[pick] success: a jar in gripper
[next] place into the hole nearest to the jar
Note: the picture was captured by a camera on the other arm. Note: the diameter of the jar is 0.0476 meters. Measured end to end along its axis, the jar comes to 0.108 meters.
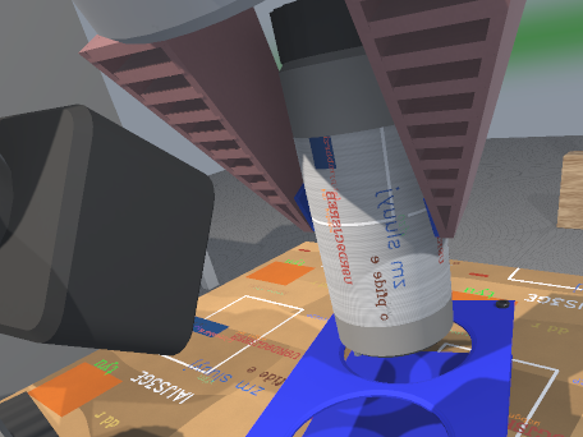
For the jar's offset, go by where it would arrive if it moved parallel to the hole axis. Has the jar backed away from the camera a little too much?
No

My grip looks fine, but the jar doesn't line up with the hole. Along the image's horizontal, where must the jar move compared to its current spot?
To the right of it.
